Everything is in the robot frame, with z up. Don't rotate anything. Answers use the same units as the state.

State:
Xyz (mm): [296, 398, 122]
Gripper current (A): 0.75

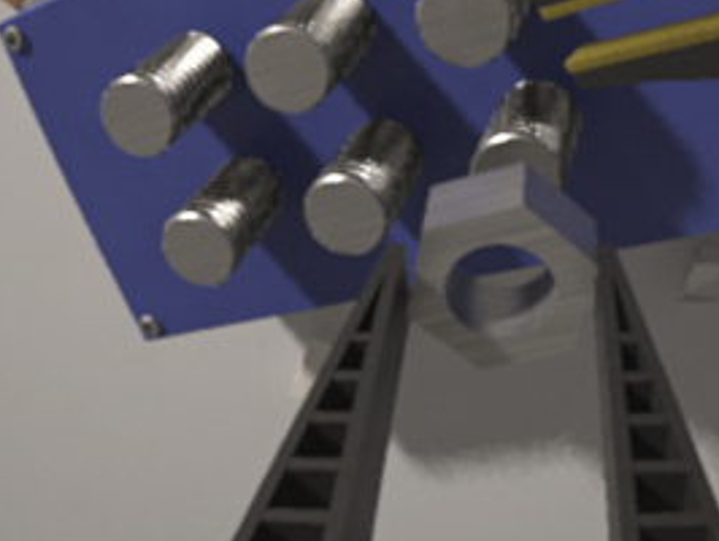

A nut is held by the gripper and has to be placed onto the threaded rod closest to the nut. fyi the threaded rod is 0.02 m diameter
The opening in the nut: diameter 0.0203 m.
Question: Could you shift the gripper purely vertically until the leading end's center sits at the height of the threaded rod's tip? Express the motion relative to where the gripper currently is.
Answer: [0, 0, -15]

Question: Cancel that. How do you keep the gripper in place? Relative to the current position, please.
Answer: [0, 0, 0]

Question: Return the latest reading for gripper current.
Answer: 0.75 A
